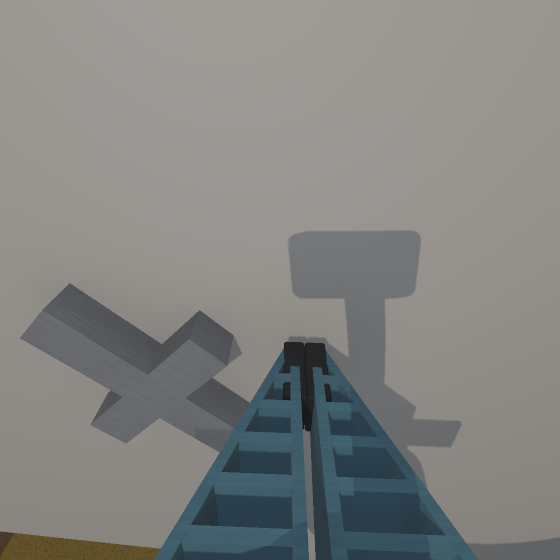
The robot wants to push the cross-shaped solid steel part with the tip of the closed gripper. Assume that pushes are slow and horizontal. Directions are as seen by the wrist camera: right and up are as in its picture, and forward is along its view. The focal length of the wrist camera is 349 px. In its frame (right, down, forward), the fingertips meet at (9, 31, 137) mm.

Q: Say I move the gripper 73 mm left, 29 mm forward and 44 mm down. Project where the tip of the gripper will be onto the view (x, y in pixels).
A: (145, 437)

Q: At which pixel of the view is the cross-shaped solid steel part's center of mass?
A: (160, 380)

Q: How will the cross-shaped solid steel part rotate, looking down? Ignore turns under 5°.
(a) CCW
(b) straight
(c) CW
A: c

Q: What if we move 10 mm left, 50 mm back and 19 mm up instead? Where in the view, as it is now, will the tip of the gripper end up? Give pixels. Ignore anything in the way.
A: (277, 325)
